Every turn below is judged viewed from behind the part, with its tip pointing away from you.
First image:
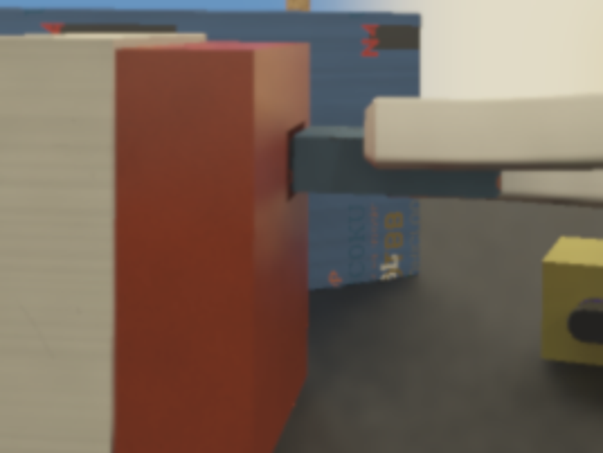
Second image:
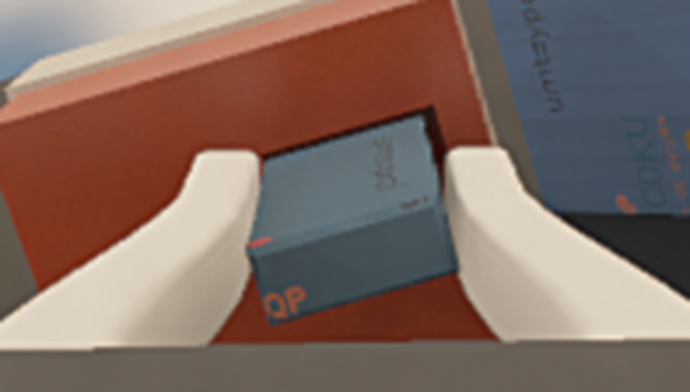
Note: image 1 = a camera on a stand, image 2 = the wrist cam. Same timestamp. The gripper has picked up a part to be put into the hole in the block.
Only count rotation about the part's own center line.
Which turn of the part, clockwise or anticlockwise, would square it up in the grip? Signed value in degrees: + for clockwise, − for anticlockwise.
16
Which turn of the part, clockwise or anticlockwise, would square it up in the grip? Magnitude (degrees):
Clockwise, 16°
